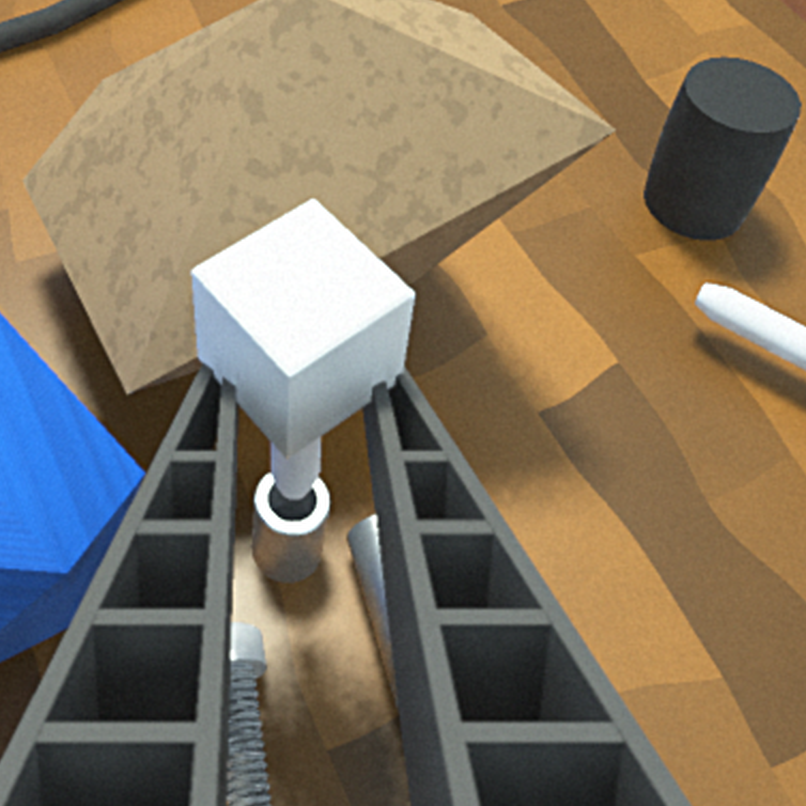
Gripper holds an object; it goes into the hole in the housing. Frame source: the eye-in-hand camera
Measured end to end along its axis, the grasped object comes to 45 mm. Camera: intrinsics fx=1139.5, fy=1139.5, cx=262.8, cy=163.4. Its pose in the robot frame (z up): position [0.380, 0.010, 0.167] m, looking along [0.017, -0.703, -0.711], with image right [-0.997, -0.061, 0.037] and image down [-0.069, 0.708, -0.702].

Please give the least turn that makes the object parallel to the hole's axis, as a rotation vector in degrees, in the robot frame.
[1, -2, 0]
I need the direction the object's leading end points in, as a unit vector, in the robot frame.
[-0.04, -0.02, -1.00]
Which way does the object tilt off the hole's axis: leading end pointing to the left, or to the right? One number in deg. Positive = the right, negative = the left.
2
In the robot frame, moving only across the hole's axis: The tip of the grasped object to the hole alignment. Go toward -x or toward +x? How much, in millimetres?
-x, 0.2 mm
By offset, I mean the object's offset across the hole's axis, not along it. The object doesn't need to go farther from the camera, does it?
Yes, it does.
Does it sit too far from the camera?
No.
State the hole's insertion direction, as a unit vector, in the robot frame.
[0.00, 0.00, -1.00]
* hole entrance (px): (292, 498)
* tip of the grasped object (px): (294, 485)
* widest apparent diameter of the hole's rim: 52 px
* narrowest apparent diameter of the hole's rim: 48 px
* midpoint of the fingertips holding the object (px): (300, 366)
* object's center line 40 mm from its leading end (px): (301, 308)
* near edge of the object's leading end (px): (292, 499)
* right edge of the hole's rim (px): (318, 502)
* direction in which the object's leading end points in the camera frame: [0.00, 0.69, 0.72]
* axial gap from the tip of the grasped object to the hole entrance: 10.5 mm
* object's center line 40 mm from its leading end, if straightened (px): (314, 304)
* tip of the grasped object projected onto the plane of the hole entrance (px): (289, 522)
